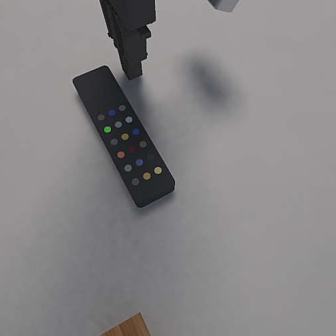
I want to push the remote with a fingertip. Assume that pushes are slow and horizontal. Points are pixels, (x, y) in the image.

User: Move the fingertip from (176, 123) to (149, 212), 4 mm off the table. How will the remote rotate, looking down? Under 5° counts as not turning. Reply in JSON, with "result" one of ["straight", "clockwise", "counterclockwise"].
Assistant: {"result": "clockwise"}
